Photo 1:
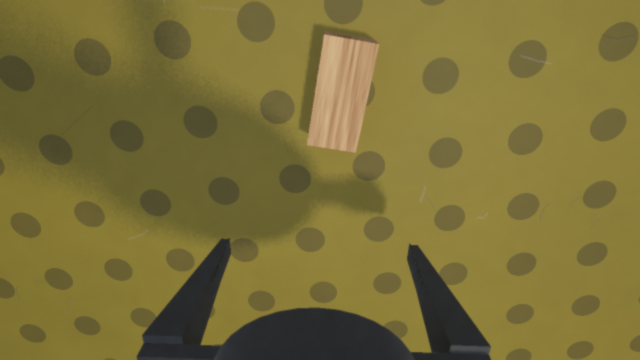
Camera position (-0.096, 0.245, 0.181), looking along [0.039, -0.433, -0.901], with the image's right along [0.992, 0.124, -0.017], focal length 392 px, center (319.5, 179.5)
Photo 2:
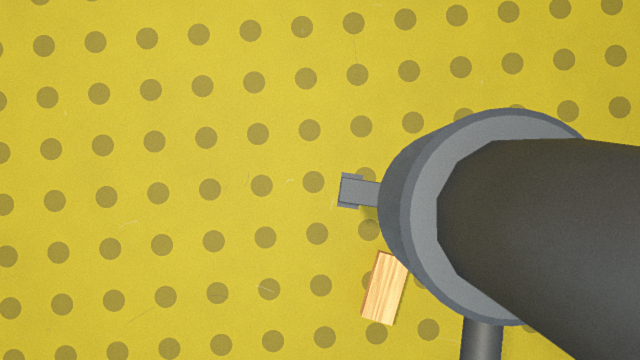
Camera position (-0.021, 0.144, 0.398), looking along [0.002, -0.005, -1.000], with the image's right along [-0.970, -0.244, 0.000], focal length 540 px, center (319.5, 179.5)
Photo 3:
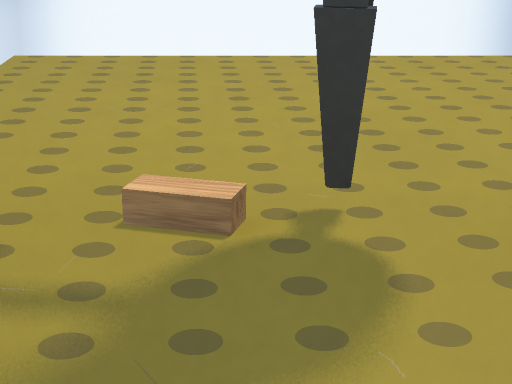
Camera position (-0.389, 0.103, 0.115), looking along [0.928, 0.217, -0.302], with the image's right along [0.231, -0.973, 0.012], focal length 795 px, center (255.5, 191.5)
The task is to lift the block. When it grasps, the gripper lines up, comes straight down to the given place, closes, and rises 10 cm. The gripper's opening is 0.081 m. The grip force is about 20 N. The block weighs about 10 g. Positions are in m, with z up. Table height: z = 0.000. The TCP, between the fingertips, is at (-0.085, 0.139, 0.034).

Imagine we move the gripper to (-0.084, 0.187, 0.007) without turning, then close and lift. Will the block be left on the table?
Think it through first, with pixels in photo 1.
Open fingertips: (249, 128) and (423, 133)
Their height above the table: 0.007 m
Way in: clear.
The fingers overlap it by 0.009 m from their tips.
Width at the pads: 0.023 m
Once gripped, the pads press on it about 5° from head-on.
Weight: about 10 g
Center of mass: (340, 93), 0.018 m horizontally from the middle of where it's gripped
The pads can hold that.
Answer: No.

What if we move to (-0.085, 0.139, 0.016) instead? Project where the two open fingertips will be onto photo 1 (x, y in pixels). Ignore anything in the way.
(238, 224) and (401, 230)

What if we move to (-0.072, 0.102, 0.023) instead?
(259, 294) and (413, 299)

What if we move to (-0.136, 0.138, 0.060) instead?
(86, 272) and (292, 279)
